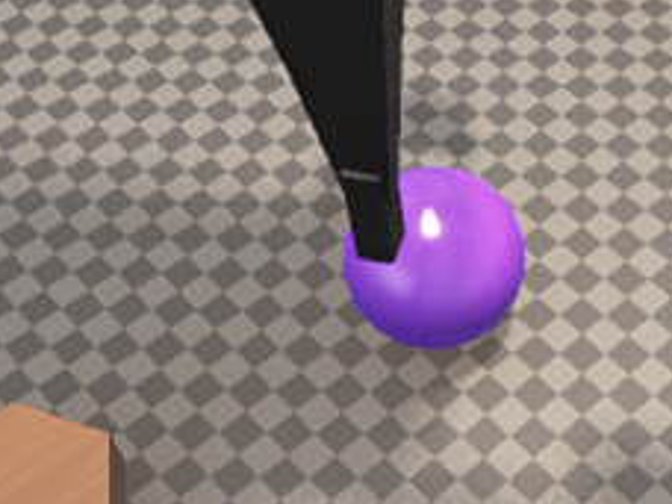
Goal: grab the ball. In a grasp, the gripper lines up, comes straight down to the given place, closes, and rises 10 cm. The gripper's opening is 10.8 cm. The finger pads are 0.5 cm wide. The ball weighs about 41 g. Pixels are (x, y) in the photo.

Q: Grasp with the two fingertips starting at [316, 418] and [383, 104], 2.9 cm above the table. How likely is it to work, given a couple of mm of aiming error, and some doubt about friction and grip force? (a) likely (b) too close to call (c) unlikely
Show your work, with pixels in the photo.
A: Way in: clear.
The fingers overlap it by 1.2 cm from their tips.
They meet a corner or a slope.
That's too steep for friction to hold.
Answer: c
